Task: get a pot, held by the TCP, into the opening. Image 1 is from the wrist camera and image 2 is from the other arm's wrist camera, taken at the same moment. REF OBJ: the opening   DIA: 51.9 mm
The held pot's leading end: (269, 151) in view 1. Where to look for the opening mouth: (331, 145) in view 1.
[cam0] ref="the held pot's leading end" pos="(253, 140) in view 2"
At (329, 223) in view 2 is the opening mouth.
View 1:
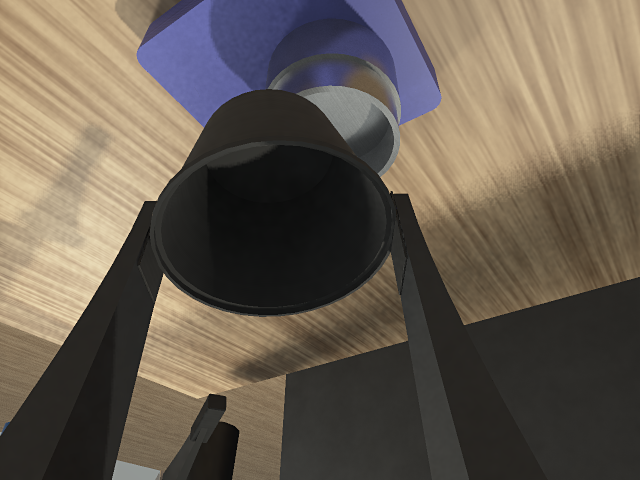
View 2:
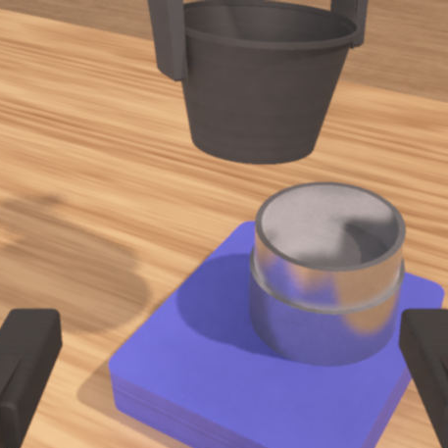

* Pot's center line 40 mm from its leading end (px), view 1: (276, 233)
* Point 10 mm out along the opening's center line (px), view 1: (331, 162)
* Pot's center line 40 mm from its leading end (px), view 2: (261, 31)
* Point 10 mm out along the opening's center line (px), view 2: (331, 201)
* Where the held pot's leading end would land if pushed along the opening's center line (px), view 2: (252, 207)
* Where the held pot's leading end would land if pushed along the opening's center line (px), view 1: (276, 98)
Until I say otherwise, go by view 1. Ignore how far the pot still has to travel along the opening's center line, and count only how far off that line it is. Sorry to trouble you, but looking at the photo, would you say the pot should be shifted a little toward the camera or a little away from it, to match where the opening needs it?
away
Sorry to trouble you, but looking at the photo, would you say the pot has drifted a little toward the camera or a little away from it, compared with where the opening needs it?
toward
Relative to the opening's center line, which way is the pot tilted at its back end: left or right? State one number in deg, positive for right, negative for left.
8
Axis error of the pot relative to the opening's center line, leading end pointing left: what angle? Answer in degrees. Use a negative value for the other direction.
8
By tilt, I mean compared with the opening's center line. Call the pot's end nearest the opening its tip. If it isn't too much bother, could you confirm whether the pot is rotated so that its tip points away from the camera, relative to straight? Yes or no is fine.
Yes
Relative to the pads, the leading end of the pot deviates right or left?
Left
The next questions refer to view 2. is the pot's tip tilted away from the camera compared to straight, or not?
no
